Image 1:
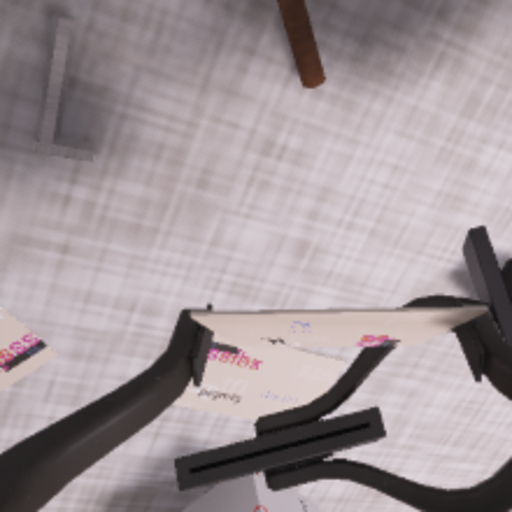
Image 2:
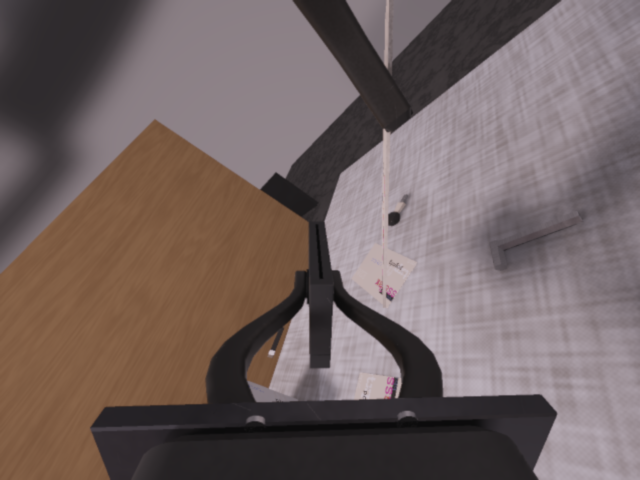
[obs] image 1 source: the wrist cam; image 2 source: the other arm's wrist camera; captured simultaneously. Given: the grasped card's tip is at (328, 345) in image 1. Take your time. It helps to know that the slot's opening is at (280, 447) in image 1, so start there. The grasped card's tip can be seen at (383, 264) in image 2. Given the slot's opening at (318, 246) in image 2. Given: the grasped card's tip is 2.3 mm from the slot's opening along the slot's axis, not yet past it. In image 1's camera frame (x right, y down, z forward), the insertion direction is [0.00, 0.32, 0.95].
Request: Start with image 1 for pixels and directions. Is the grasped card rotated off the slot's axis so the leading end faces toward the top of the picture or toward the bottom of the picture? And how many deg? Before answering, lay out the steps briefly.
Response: Leading end at (328, 345)
50 mm back along its center line: (333, 329)
If it were straight, that would be at (327, 310)
The difference has a component of 19.6 px toward the bottom of the picture
At about 4.23 px/mm, that's 19.6 / 4.23 = 4.6 mm
Its back end leans asin(4.6 / 50) = 5° that way, so its leading end points toward the top of the picture
Answer: 5° up
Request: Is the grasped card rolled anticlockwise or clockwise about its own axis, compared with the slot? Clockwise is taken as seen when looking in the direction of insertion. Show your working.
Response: Across its leading end, its midline runs from (244, 347) to (412, 344)
Matched to the slot, that would run from (245, 366) to (409, 325)
So it's rolled about 13° clockwise
Answer: clockwise
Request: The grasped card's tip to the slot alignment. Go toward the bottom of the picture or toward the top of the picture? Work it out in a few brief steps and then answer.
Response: Leading end at (328, 345), slot at (280, 447)
Gap along the axis ≈ 2.3 mm
Pushed straight in, it lands at (328, 346)
Its miss has a component of 100.9 px toward the top of the picture
Scale that way ≈ 3.41 px/mm
Offset = 100.9 / 3.41 = 29.6 mm
Answer: down
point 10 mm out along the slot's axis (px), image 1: (278, 447)
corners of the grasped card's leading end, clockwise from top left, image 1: (244, 345), (411, 342), (412, 345), (243, 348)
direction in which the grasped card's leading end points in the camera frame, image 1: [-0.02, 0.24, 0.97]
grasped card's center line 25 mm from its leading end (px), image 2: (384, 206)
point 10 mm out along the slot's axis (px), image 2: (319, 227)
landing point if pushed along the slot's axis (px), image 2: (382, 269)
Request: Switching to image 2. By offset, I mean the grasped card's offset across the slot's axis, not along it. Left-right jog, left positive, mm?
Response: 28.4 mm
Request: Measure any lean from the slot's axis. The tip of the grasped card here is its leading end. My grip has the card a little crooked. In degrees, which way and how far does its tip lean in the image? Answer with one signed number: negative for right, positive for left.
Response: -5°
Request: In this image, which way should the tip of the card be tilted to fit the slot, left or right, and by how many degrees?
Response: Left, 5 degrees
